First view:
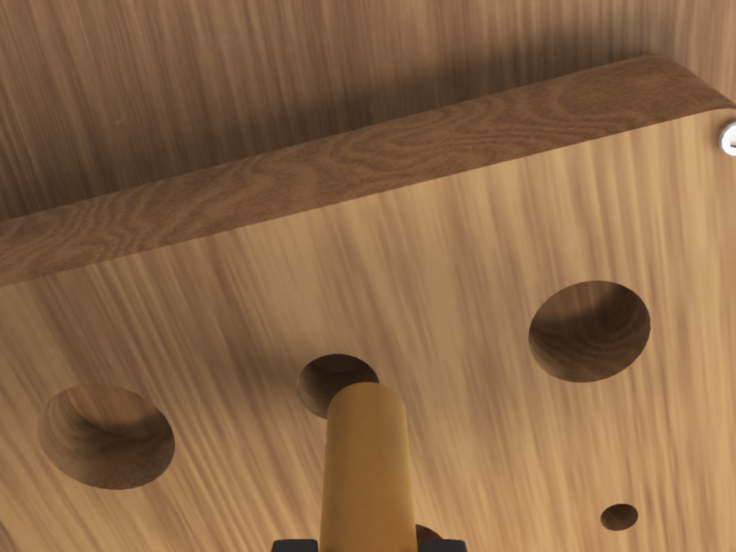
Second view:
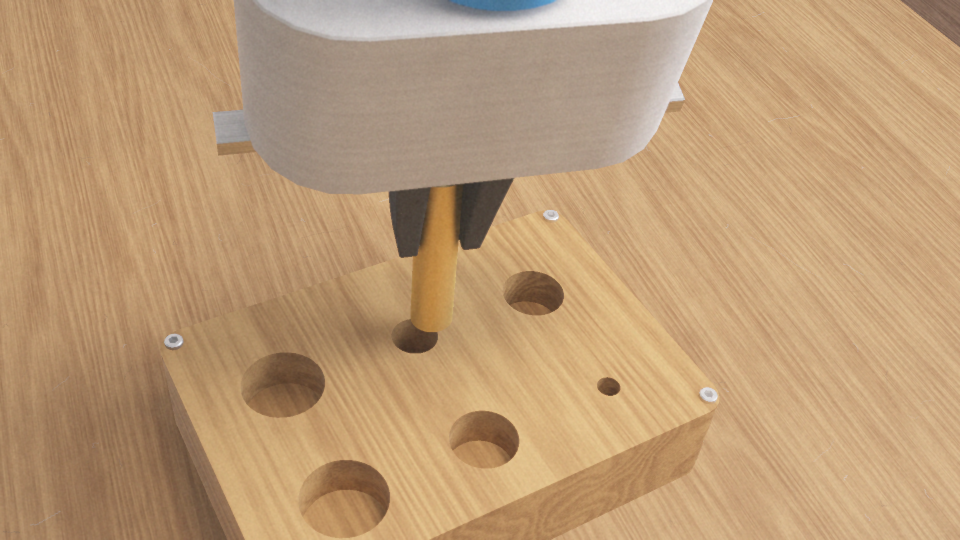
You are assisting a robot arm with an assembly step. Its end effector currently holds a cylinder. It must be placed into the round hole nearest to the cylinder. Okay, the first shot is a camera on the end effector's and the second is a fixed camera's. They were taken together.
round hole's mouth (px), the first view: [338, 388]
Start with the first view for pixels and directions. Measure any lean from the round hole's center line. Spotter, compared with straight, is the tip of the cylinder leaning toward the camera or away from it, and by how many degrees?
Away from the camera, 2.4°
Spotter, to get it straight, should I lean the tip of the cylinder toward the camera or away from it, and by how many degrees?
Toward the camera, 2.4°
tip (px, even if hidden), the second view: [431, 321]
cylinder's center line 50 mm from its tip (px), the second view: [437, 211]
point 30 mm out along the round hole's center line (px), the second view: [417, 276]
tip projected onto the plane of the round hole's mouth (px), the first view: [366, 387]
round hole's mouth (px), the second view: [414, 336]
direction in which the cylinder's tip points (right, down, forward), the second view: [-0.07, 0.74, 0.67]
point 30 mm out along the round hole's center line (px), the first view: [332, 498]
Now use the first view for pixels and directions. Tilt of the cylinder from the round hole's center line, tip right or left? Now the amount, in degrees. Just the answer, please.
left, 0.5°
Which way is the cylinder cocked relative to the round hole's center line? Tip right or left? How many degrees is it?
left, 0.5°
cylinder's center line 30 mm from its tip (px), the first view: [367, 521]
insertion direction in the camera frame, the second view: [-0.08, 0.71, 0.70]
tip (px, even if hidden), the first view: [366, 408]
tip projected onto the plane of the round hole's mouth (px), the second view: [430, 333]
